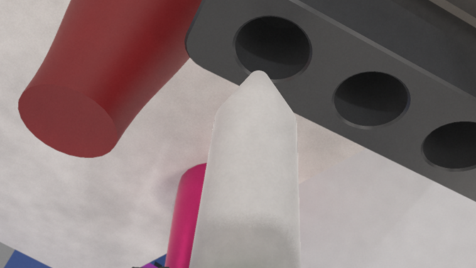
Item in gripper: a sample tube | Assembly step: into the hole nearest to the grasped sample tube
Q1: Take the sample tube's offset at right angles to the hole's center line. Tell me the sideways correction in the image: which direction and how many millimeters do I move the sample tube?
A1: Right, 2.0 mm
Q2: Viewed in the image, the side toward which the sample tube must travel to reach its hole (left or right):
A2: Right
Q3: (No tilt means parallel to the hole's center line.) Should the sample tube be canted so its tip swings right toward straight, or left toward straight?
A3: Right
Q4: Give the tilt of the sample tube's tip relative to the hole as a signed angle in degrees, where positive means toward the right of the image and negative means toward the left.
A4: -6°
